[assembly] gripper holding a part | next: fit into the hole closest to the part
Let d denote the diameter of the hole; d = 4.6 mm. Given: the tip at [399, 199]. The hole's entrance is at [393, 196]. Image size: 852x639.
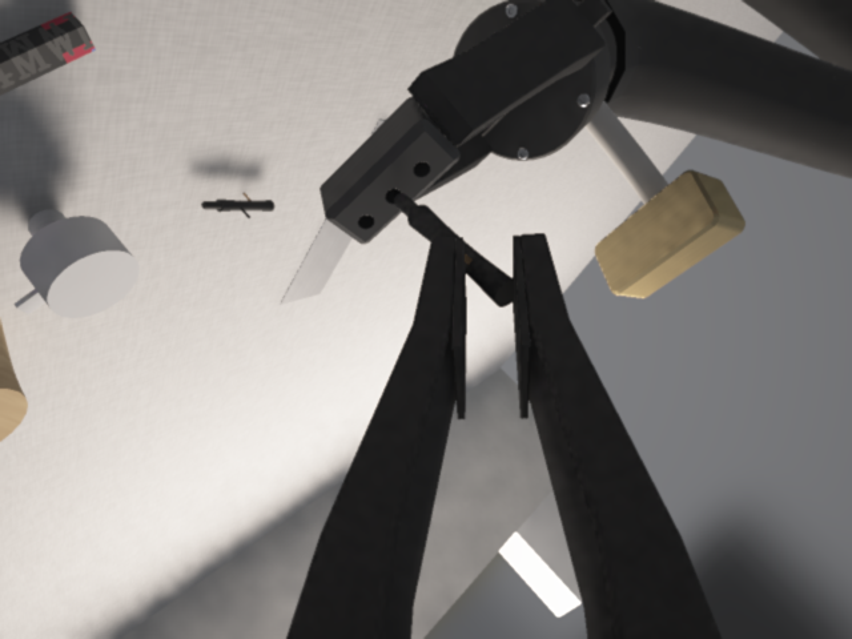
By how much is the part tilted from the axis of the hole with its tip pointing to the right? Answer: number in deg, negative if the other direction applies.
-18

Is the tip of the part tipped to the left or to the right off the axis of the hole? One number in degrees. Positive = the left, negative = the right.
18

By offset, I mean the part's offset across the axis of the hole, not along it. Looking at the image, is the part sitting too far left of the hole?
No

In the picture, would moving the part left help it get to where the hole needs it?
Yes
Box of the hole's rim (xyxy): [385, 188, 401, 203]
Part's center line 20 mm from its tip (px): [439, 233]
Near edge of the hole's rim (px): [391, 189]
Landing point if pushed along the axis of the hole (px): [398, 195]
